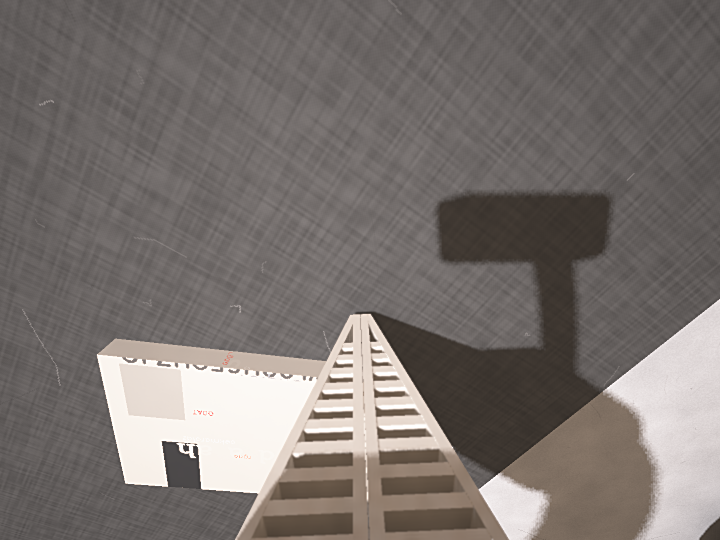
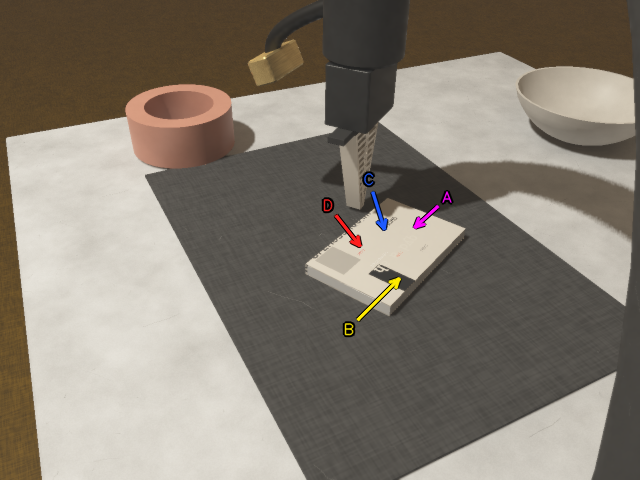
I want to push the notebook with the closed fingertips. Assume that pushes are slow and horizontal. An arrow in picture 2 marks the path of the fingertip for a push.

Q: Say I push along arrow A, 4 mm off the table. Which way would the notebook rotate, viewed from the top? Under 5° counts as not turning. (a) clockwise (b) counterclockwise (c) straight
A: c

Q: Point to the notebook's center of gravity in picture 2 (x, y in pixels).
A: (388, 250)
